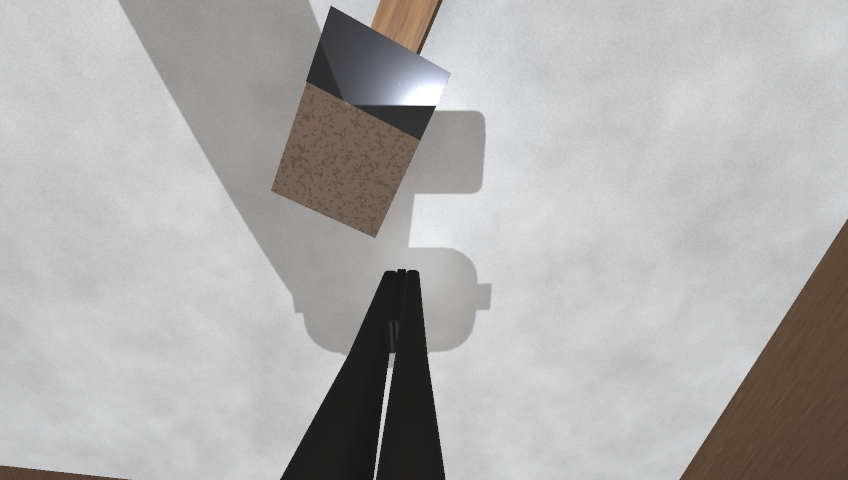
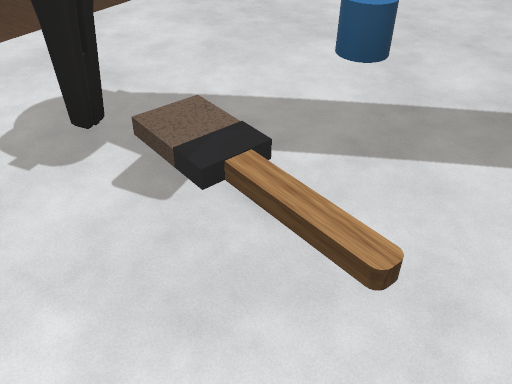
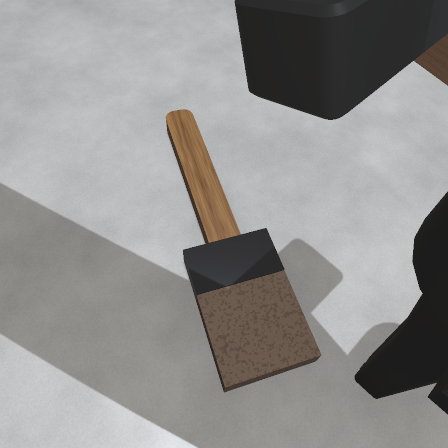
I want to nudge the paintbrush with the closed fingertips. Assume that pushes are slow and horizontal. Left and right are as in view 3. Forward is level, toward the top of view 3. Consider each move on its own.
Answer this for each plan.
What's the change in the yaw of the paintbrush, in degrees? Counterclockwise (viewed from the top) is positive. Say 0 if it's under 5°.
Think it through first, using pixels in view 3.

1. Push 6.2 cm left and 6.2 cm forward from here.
Center of mass: [225, 247]
Path: [373, 376] to [236, 254]
The line of the push goes through the center of mass.
The fingertip meets that side 63° from head-on, so it slides along it, and the force ends up left of the center of mass.
That turns it clockwise.
Answer: -16

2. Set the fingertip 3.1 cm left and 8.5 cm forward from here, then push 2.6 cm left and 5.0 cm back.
Center of mass: [225, 247]
Path: [290, 220] to [248, 304]
Looking along the push, its line passes 2.5 cm left of the center of mass.
Pushing on the left turns it clockwise.
Answer: -18
